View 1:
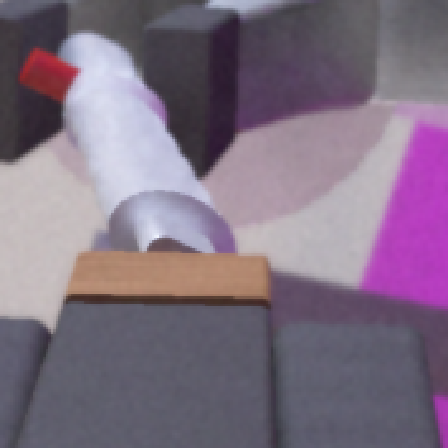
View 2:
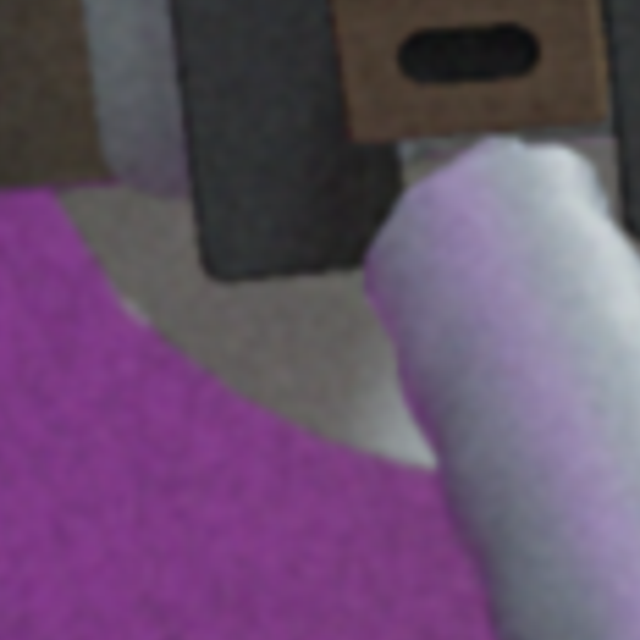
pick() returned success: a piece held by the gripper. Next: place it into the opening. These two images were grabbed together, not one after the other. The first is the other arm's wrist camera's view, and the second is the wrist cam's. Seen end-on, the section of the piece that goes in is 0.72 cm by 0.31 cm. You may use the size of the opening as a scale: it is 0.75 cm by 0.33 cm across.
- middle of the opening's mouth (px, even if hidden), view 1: (172, 310)
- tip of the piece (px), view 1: (184, 263)
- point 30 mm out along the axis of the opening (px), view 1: (194, 149)
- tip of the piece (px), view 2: (461, 186)
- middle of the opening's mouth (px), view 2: (468, 54)
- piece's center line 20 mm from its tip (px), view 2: (556, 401)
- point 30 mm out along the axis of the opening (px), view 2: (437, 292)
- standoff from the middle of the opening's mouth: 12.0 mm
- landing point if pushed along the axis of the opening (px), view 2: (472, 100)
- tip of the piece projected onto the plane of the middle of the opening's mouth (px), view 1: (174, 344)
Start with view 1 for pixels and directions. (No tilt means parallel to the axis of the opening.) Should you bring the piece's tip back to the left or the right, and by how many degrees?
The left, 12°
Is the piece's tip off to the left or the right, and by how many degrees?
The right, 12°
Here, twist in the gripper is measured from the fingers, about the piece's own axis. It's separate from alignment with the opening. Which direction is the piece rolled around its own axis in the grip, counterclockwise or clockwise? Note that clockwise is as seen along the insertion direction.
counterclockwise
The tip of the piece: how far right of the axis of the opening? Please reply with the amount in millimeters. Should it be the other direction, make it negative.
0.4
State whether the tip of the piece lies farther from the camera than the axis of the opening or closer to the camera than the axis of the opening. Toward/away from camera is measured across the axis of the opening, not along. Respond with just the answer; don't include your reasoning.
farther
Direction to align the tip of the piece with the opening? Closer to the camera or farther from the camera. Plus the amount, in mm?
2.6 mm closer
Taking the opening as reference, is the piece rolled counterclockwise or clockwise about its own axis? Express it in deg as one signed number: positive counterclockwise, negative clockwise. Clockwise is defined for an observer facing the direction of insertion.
27
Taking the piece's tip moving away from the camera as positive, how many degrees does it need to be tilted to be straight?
8°
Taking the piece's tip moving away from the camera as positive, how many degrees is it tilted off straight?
-8°
